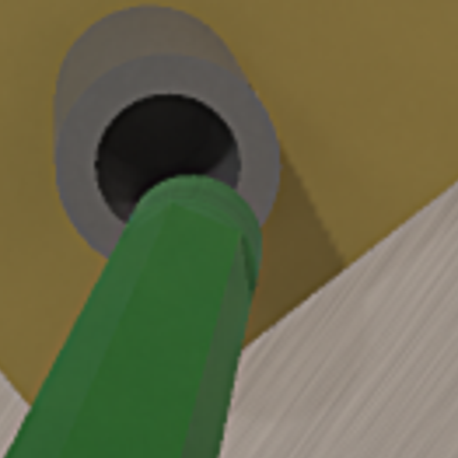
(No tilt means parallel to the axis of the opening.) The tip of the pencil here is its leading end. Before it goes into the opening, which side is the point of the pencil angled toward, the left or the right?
It's angled toward the right.
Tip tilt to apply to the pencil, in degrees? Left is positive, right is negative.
+11°
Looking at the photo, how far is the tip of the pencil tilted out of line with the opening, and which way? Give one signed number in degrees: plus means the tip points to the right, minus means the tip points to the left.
11°
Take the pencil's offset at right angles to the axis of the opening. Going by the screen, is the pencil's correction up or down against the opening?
The correction is down on the screen.
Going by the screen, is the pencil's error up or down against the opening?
The error is up on the screen.
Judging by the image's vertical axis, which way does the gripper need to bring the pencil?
Down
